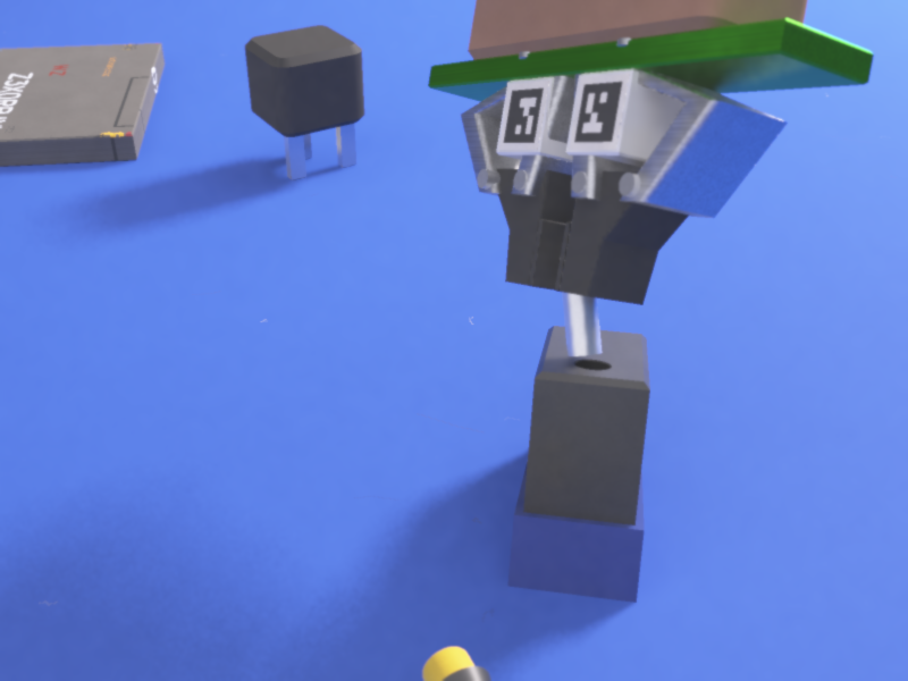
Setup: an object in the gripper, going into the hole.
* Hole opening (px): (592, 364)
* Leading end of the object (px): (584, 354)
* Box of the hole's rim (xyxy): [574, 359, 610, 369]
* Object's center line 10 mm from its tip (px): (580, 309)
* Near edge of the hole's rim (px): (592, 369)
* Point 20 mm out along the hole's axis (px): (601, 276)
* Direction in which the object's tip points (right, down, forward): [0.10, 0.99, 0.06]
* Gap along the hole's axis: 2 mm
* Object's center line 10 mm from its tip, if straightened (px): (588, 310)
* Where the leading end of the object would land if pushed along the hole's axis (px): (584, 361)
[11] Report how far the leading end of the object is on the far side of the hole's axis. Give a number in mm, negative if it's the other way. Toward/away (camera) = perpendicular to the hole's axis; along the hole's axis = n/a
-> 2
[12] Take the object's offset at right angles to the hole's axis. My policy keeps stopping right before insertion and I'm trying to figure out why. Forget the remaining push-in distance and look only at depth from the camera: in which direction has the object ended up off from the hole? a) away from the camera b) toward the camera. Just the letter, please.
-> a
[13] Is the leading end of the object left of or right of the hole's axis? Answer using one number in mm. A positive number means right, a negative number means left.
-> -2
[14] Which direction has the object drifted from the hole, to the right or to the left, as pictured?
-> It has drifted to the left.
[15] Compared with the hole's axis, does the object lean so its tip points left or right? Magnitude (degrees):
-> Right, 10.4°
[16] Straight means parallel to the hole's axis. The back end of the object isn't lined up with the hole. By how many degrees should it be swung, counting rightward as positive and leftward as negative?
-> +10.4°
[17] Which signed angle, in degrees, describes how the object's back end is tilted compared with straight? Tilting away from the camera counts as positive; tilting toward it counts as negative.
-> +10.7°
